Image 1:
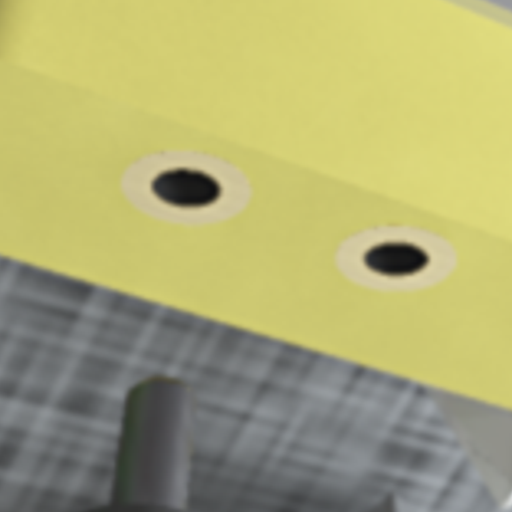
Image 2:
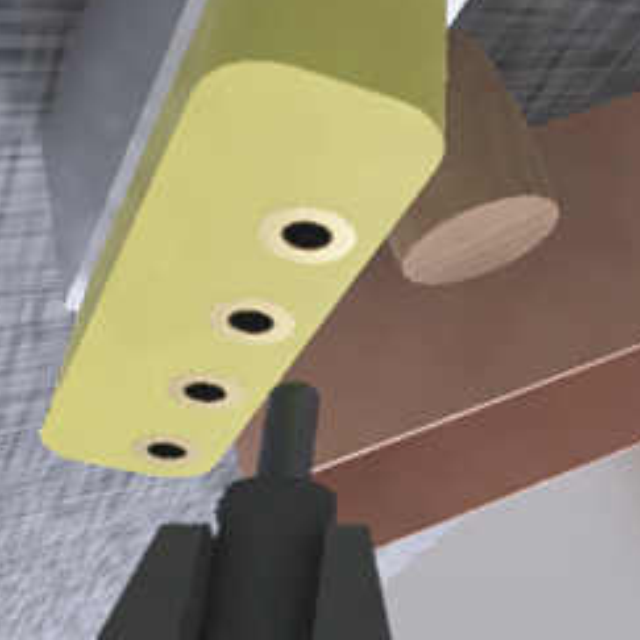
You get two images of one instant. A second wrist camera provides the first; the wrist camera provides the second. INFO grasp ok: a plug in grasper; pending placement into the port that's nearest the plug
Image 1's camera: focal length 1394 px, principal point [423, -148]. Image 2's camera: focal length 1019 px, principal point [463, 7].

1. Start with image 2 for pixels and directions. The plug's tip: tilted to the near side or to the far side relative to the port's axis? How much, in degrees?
0°
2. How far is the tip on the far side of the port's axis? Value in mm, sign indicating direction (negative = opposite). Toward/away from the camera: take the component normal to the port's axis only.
0.4
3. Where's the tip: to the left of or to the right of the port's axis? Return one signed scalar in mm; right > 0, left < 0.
1.0
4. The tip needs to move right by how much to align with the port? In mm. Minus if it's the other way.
-1.0
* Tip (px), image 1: [163, 387]
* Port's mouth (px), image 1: [186, 188]
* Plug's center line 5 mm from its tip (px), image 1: [154, 451]
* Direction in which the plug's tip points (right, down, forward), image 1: [-0.01, -0.68, 0.74]
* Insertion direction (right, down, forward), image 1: [0.00, -0.68, 0.74]
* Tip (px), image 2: [295, 389]
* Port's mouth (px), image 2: [307, 235]
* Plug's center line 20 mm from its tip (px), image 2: [266, 601]
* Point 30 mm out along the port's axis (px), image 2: [270, 499]
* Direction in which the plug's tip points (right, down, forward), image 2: [0.01, -0.68, 0.73]
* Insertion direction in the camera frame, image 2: [0.01, -0.68, 0.73]
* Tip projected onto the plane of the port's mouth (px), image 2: [315, 238]
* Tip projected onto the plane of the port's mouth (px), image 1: [192, 182]
